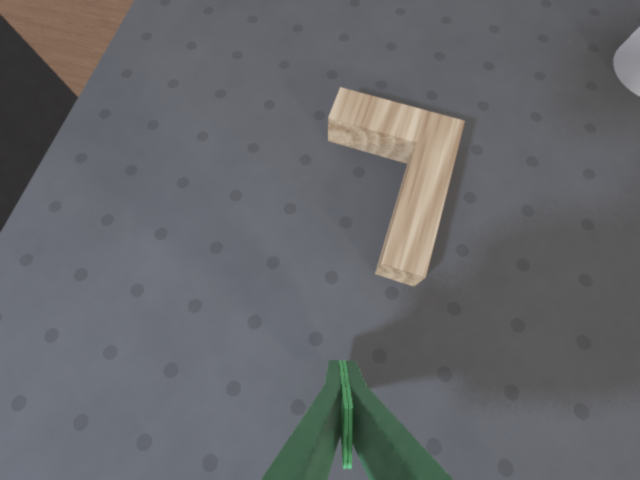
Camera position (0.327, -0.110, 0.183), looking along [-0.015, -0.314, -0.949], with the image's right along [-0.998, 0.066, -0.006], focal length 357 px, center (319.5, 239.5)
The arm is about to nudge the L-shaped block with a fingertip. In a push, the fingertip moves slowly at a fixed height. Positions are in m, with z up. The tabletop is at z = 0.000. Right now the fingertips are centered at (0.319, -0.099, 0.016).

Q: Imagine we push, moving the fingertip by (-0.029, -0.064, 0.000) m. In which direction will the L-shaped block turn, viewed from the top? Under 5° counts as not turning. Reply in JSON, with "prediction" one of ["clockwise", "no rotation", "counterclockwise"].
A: {"prediction": "no rotation"}
